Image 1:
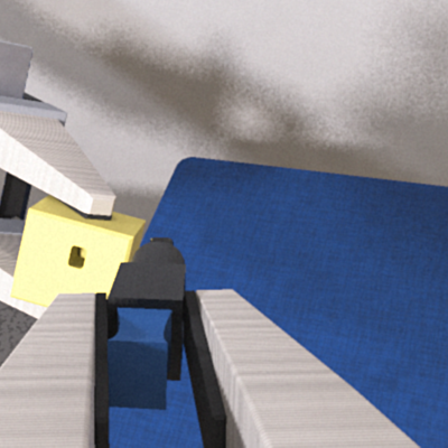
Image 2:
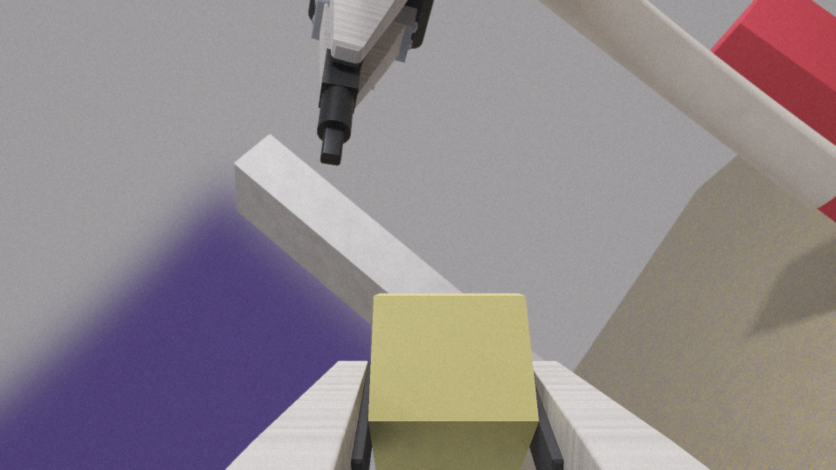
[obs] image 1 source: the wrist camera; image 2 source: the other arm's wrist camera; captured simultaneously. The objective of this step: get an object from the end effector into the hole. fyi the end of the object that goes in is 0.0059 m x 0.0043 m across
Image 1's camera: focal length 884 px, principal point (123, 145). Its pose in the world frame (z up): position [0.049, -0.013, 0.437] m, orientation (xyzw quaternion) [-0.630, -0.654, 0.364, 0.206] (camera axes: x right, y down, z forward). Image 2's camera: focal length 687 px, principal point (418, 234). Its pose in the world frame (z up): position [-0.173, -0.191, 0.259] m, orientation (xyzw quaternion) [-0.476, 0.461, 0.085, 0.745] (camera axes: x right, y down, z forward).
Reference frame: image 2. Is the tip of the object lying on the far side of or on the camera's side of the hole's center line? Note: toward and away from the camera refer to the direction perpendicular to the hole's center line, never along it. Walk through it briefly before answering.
Image 2: tip at (330, 159), hole at (427, 335)
Image 1: tip at (161, 252), hole at (77, 257)
Let g be the gap along the axis, d the offset away from image 2's camera, and s the offset to the right in image 2
s ≈ -23.9 mm
In image 2 it looks 49.3 mm out along the axis: 0.88 g - 0.47 d - 0.05 s = 49.3
In image 1 it looks 10.8 mm across the axis (right is positive): 0.83 d + 0.55 s = 10.8
Solving: g = 70.1 mm, d = 28.8 mm
Answer: Far side
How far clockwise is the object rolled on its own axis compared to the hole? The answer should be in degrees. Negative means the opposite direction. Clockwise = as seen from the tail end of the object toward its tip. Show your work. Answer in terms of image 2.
Across its tip, its midline runs from (320, 157) to (341, 161)
Matched to the hole, that would run from (320, 159) to (341, 159)
So it's rolled about 12° counterclockwise
Answer: -12
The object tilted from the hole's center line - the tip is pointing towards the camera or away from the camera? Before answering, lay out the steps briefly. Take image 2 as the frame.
Tip at (330, 159)
30 mm back along its center line: (338, 93)
If it were straight, that would be at (338, 87)
The difference has a component of 5.9 px away from the camera
At about 2.46 px/mm, that's 5.9 / 2.46 = 2.4 mm
Its tail end leans asin(2.4 / 30) = 5° that way, so its tip points towards the camera
Answer: Towards
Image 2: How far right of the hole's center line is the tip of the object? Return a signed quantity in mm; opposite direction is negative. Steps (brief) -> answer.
Tip at (330, 159), hole at (427, 335)
Gap along the axis ≈ 69.8 mm
Pushed straight in, it lands at (306, 392)
Its miss has a component of 116.9 px left
Scale that way ≈ 4.88 px/mm
Offset = 116.9 / 4.88 = 24.0 mm
Answer: -24.0
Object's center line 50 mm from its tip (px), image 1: (141, 352)
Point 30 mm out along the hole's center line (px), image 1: (49, 287)
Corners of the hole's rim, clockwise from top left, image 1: (71, 244), (87, 248), (82, 270), (66, 265)
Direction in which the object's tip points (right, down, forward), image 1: [0.09, -0.14, 0.99]
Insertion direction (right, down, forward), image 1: [0.17, -0.12, 0.98]
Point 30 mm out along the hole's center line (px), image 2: (426, 211)
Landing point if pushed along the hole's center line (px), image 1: (196, 189)
